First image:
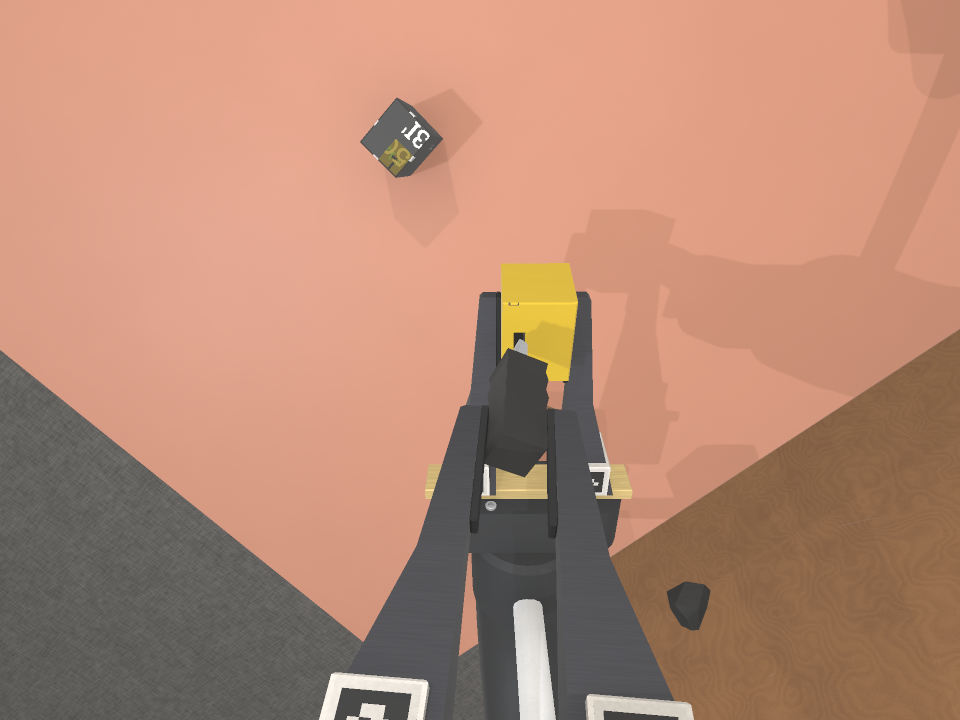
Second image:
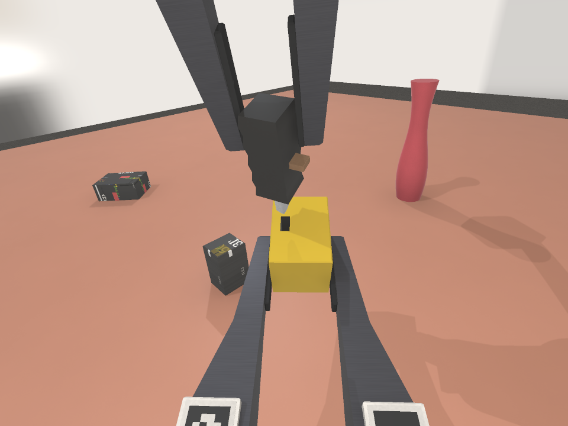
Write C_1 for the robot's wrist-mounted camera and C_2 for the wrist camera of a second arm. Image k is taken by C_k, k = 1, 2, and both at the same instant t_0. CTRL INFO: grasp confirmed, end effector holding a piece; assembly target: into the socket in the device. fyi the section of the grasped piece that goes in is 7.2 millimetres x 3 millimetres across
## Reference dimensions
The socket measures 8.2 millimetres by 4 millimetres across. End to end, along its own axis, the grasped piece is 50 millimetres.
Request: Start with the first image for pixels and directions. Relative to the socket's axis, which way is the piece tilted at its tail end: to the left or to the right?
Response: left

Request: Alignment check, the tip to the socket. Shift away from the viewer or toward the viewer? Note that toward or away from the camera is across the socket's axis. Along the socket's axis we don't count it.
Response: away

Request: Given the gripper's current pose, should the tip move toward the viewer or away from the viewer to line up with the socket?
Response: away

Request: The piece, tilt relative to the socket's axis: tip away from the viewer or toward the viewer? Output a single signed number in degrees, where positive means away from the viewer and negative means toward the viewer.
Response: 0

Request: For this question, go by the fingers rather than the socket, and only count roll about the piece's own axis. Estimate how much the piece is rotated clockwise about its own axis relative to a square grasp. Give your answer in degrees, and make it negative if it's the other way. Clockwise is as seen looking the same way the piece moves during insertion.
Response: 24

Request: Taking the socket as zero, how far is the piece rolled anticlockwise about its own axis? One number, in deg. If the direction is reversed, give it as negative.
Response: -24

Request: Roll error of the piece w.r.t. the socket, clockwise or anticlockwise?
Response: clockwise
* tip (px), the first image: (519, 342)
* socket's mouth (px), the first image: (519, 341)
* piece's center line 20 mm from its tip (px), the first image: (517, 382)
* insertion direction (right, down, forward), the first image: [0.01, -0.64, 0.76]
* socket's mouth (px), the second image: (285, 223)
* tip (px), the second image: (284, 210)
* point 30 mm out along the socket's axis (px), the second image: (281, 172)
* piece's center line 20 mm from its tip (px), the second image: (278, 177)
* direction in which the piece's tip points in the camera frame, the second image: [0.11, 0.64, 0.76]
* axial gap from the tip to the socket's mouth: 4.7 mm
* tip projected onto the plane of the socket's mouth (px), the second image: (284, 217)
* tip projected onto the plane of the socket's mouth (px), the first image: (518, 334)
